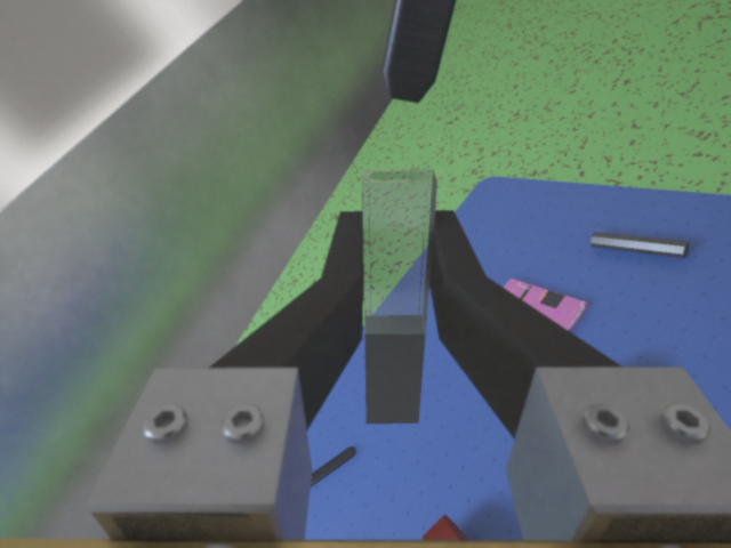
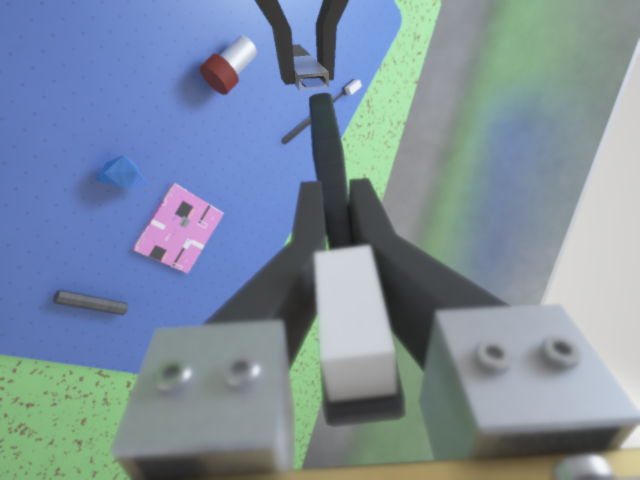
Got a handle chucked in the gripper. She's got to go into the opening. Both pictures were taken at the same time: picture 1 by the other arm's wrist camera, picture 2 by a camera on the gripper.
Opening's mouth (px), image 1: (398, 175)
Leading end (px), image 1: (403, 99)
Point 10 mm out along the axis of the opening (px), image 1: (400, 121)
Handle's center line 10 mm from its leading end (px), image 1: (417, 37)
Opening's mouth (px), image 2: (314, 81)
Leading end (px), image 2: (319, 95)
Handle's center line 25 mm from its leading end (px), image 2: (322, 115)
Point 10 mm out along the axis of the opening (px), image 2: (319, 87)
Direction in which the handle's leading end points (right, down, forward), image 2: [-0.04, -0.59, 0.80]
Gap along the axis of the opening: 13.2 mm
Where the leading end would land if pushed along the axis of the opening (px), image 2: (313, 86)
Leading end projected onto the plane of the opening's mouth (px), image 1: (401, 171)
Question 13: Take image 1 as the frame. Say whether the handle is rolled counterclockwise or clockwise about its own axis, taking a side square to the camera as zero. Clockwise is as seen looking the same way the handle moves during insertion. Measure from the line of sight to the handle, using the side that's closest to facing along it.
Counterclockwise
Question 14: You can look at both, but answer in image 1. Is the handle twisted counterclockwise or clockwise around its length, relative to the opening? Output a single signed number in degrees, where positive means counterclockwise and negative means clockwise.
6
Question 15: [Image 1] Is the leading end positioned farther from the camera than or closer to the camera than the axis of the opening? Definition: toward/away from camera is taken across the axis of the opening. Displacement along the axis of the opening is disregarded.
Farther
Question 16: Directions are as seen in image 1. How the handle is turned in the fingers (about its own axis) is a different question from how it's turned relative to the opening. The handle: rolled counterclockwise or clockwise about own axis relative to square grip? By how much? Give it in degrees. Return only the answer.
5° counterclockwise
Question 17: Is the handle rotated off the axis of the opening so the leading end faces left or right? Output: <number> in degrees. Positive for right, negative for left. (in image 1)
-11
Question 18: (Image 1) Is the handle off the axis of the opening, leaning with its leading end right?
No
